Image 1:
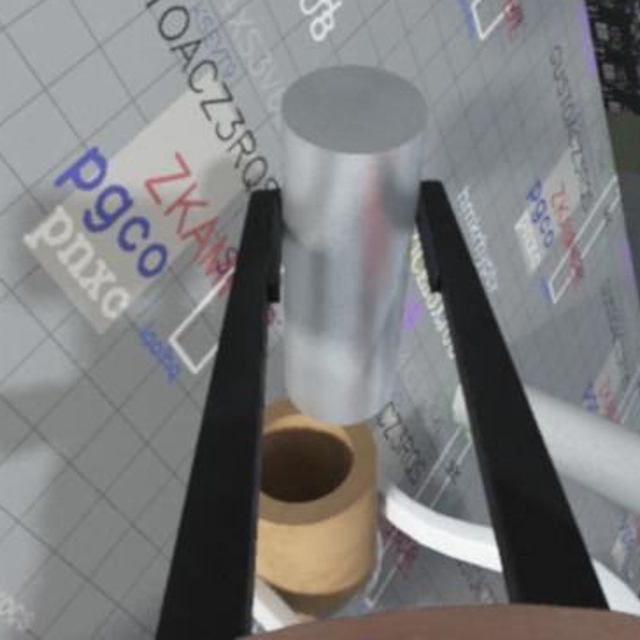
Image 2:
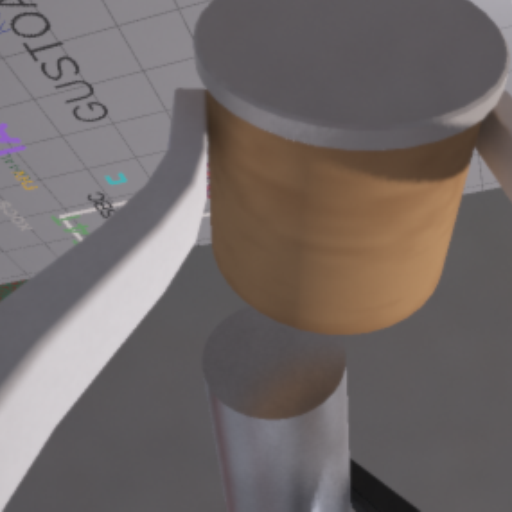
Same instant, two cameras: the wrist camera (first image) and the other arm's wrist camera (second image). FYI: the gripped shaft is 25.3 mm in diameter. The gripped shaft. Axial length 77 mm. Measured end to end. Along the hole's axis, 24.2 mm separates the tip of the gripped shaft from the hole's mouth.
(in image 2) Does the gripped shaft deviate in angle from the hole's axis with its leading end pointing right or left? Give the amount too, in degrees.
7° left

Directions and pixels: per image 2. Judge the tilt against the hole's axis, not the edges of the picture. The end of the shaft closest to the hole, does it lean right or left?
It leans left.

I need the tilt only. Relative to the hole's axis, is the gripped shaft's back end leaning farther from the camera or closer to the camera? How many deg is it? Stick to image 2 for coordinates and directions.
7° closer

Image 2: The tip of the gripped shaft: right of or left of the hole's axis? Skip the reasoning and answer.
left

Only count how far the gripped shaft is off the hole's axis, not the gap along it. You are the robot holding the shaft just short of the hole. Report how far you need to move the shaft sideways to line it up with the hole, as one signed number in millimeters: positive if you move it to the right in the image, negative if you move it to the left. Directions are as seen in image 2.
+7.0 mm

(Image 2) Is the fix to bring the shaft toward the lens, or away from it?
Away from the lens, 7.3 mm.

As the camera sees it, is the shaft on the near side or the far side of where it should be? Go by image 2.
the near side
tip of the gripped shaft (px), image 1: (340, 375)
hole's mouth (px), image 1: (300, 456)
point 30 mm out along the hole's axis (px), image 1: (295, 365)
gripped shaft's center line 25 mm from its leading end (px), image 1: (344, 305)
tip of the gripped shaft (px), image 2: (273, 355)
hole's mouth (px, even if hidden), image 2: (324, 235)
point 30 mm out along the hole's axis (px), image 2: (313, 344)
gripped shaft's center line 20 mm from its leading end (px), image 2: (280, 429)
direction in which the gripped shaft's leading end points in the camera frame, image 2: [-0.11, -0.88, -0.45]
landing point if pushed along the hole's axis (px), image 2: (277, 265)
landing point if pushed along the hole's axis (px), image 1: (341, 447)
